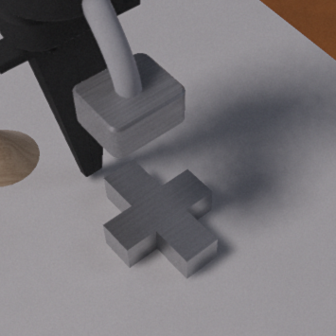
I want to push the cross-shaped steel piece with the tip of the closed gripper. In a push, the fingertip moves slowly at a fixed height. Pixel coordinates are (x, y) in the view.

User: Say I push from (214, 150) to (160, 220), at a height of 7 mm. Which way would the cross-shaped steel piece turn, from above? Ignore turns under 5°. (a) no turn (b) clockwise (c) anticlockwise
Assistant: a
